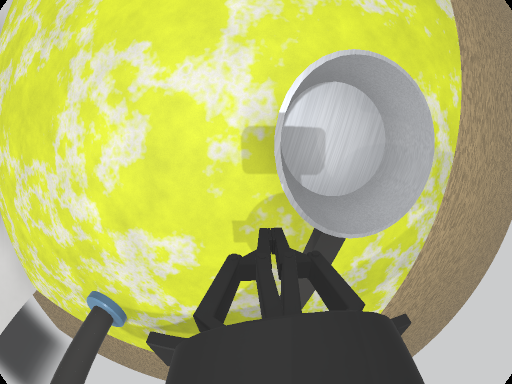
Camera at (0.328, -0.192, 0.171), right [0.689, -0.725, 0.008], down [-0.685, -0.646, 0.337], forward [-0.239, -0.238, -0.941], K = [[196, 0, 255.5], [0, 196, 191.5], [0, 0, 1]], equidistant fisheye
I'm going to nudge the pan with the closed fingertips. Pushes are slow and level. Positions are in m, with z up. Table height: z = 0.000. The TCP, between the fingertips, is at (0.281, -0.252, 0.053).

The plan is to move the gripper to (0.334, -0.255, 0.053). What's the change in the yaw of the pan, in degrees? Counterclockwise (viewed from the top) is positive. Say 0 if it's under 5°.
0
